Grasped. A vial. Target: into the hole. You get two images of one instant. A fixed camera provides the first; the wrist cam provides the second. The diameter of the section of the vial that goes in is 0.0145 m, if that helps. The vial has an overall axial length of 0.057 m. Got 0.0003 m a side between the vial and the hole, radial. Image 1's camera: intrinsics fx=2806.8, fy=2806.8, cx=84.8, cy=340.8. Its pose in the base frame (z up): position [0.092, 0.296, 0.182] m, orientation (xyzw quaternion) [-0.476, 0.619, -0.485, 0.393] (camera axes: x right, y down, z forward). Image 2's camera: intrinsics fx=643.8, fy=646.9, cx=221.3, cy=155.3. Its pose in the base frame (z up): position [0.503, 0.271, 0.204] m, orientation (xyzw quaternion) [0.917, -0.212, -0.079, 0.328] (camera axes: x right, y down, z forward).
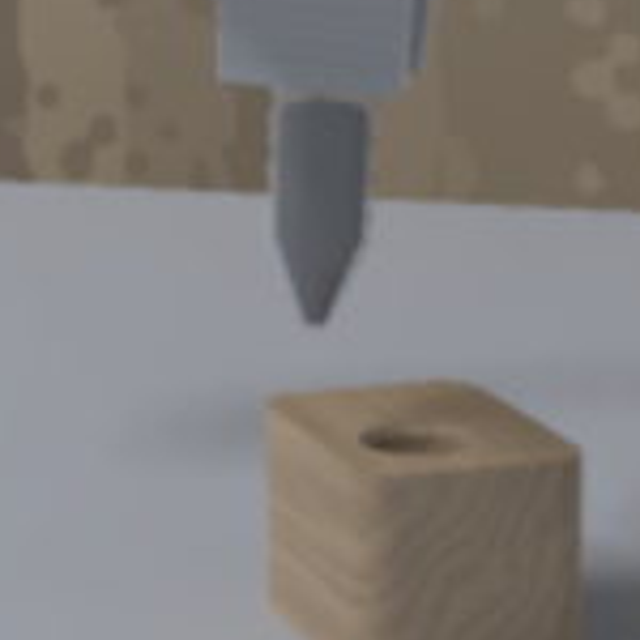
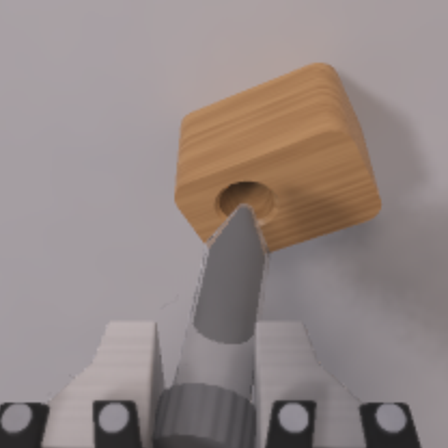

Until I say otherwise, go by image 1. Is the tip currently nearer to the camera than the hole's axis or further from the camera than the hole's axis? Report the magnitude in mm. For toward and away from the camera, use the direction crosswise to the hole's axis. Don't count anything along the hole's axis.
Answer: Further, 0.6 mm

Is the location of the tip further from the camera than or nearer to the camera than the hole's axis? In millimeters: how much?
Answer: Further, 0.6 mm

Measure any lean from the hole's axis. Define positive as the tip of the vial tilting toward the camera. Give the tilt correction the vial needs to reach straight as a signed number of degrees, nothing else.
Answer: 10

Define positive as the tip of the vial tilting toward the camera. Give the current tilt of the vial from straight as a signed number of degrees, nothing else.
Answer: -10

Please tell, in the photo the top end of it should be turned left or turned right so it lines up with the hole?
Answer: left

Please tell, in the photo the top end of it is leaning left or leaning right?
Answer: right

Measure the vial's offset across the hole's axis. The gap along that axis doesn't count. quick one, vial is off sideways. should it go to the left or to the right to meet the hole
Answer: to the right
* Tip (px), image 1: (314, 326)
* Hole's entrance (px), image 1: (418, 439)
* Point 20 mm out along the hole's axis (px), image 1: (419, 301)
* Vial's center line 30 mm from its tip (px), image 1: (324, 124)
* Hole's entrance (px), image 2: (247, 205)
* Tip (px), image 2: (245, 208)
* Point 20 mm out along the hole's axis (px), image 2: (249, 262)
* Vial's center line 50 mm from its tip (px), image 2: (206, 417)
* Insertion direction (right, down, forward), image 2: [0.01, -0.64, 0.77]
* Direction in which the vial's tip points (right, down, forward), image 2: [0.16, -0.68, 0.71]
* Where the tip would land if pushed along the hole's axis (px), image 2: (244, 163)
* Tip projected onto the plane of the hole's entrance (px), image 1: (315, 438)

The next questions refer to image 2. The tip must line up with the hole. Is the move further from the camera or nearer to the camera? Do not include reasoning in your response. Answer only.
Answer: Further

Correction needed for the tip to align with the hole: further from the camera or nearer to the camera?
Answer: Further
